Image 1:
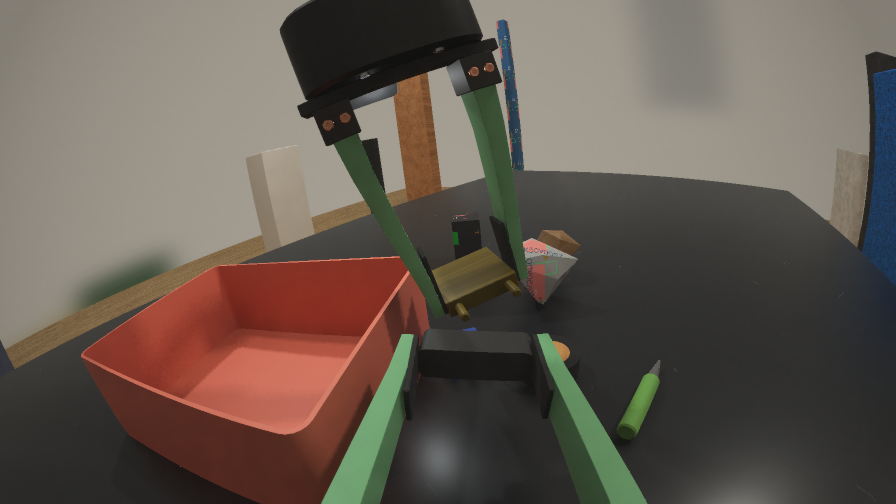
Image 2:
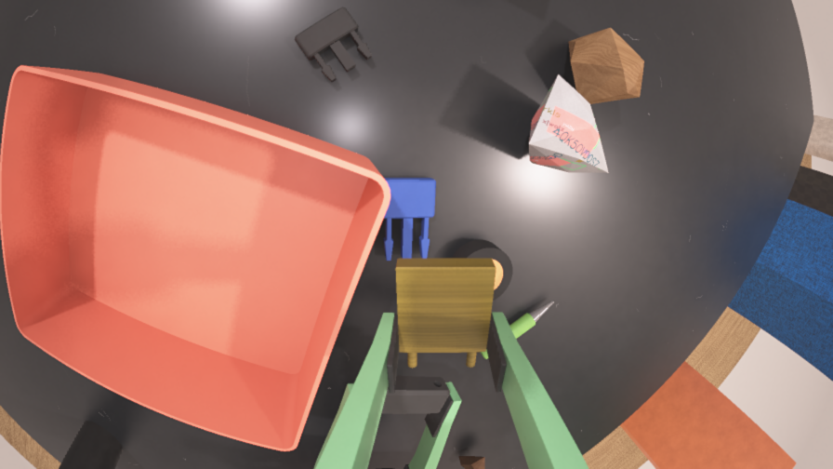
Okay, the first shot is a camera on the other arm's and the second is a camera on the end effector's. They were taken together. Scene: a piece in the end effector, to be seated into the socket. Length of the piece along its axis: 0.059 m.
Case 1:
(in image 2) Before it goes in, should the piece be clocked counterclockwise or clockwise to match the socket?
counterclockwise
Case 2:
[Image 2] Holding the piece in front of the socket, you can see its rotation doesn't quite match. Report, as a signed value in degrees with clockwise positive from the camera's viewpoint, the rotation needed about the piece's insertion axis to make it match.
-19 degrees
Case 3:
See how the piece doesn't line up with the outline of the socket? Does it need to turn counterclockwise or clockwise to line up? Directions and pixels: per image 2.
counterclockwise
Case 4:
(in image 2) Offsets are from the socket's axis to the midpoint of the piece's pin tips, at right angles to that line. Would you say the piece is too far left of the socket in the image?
No
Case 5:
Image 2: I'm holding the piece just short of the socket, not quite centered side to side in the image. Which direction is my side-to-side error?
Rightward.
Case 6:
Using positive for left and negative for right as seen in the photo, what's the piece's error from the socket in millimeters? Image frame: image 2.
-9 mm
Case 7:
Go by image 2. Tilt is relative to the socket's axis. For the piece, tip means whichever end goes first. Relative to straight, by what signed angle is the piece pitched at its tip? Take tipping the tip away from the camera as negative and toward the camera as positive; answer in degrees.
-11°
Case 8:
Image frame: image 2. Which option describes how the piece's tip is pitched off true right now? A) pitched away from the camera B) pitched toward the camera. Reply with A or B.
A
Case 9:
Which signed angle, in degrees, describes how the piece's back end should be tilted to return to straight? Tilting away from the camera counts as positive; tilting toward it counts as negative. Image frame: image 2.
+11°
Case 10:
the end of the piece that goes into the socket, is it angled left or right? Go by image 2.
right
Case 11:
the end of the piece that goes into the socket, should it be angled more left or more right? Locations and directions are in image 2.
left
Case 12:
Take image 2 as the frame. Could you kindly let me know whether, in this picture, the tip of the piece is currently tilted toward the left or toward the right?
The tip is tilted toward the right.
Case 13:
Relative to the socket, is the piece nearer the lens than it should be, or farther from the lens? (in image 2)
Nearer
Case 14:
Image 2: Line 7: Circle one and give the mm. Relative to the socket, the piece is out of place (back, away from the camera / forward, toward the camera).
Forward, toward the camera, 3 mm
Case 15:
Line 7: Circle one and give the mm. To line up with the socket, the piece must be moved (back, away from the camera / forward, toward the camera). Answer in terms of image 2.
Back, away from the camera, 3 mm
